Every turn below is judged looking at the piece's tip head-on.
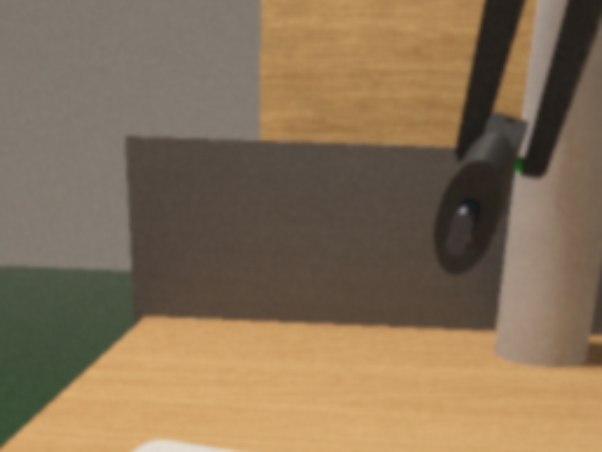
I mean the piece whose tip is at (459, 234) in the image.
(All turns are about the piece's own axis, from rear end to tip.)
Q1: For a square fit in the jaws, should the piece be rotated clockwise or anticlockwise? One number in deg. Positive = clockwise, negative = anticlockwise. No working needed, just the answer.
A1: -6
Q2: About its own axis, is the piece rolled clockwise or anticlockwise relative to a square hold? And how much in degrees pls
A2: clockwise, 6°
